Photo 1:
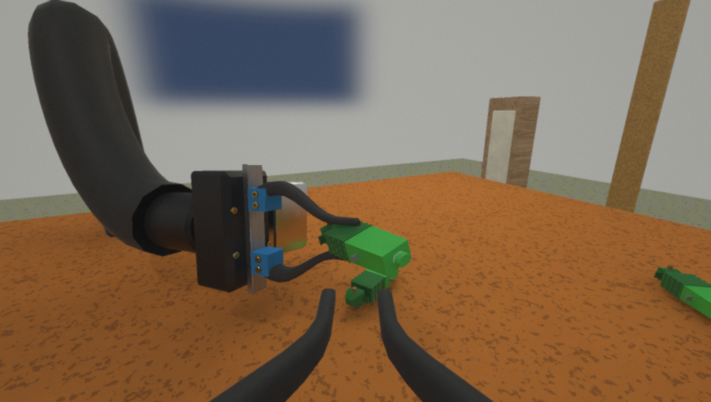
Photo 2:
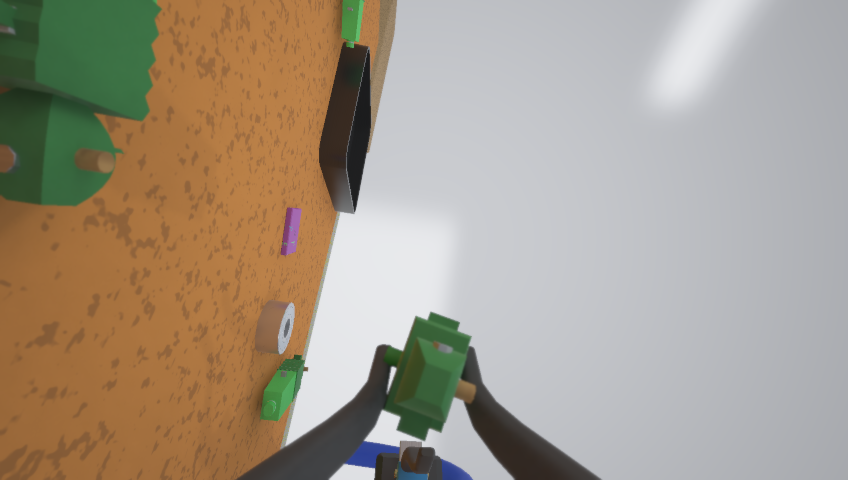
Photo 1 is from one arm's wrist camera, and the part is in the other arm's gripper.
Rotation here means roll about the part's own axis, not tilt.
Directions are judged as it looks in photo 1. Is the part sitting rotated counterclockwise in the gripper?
Yes
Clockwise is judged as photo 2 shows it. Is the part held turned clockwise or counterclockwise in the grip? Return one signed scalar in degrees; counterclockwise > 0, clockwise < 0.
-19
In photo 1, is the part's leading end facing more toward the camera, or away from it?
Toward
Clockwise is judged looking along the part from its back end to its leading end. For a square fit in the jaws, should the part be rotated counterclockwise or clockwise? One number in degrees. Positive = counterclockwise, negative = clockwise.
+19
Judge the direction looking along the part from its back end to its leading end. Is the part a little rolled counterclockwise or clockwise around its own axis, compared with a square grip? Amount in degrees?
Clockwise, 19°
